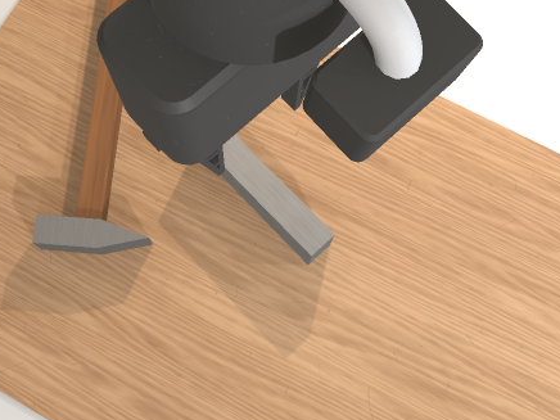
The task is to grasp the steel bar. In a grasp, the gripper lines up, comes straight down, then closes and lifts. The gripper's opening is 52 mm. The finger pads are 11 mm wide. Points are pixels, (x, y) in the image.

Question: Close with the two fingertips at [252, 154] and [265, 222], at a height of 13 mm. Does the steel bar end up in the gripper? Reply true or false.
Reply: false
